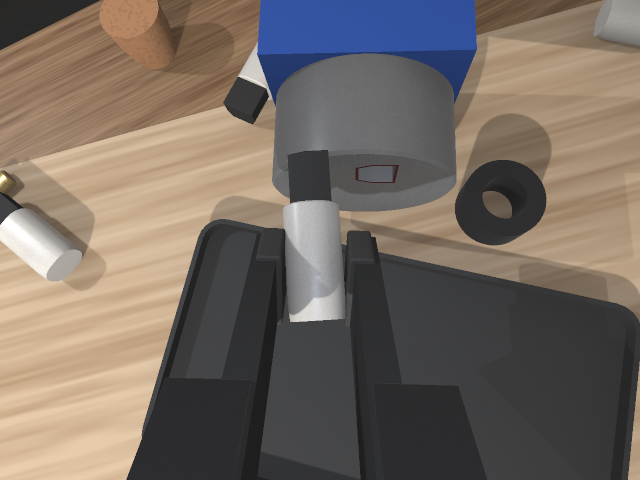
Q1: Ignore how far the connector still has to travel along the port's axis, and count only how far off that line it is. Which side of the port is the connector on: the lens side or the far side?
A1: the lens side
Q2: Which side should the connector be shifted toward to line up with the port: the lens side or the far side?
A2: the far side
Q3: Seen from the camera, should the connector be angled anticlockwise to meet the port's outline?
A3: Yes
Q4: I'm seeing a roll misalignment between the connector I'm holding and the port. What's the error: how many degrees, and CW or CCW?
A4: 5° CW
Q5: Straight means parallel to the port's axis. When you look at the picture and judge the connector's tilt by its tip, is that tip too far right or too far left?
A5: The tip is too far left.
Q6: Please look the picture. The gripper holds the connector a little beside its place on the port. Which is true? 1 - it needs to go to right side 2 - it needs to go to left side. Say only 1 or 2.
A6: 1
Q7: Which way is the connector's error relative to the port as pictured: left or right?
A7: Left
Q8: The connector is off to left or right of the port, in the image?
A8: Left
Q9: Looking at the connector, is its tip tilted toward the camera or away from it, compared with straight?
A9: toward
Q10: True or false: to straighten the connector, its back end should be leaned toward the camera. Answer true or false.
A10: true
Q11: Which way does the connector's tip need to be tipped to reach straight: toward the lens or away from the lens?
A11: Away from the lens, by 3°.
